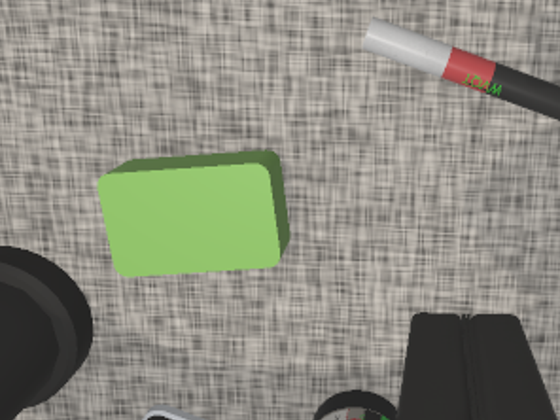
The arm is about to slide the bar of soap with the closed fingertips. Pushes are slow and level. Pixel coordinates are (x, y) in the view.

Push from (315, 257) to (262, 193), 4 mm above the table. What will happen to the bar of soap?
It slides, and turns counterclockwise by about 25° (seen from above).
